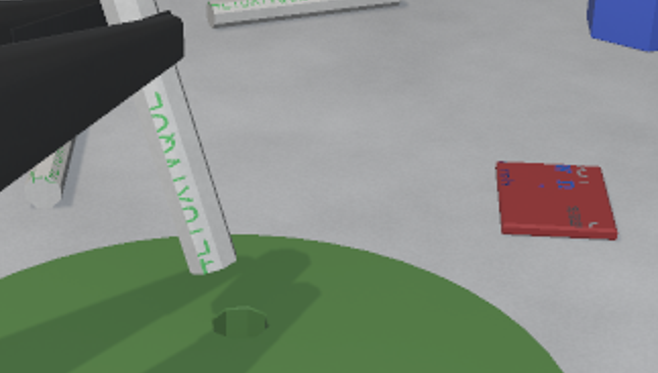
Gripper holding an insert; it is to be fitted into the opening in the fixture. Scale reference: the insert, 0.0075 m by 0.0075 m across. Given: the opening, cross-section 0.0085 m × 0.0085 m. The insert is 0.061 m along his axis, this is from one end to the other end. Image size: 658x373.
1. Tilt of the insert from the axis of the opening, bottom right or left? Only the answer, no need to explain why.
Right
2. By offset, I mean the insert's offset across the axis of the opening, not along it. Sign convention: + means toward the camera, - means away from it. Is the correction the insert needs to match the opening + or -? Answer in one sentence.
The correction is +.
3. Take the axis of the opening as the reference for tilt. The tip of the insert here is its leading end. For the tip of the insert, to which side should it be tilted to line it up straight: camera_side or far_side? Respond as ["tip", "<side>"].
["tip", "far_side"]
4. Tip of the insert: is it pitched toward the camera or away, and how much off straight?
Toward, 12°
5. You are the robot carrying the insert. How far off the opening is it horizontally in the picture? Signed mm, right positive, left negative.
-4.0 mm
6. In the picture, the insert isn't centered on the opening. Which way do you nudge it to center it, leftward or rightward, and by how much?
Rightward, 4.0 mm
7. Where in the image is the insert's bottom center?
[213, 263]
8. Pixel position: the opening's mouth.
[240, 322]
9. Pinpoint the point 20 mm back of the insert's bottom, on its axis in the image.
[175, 147]
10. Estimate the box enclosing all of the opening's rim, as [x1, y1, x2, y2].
[213, 307, 267, 337]
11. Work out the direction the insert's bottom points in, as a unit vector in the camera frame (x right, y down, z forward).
[0.26, 0.92, 0.30]
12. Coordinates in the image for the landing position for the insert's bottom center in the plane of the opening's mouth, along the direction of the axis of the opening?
[215, 307]
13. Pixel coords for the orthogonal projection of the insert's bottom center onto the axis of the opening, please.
[239, 278]
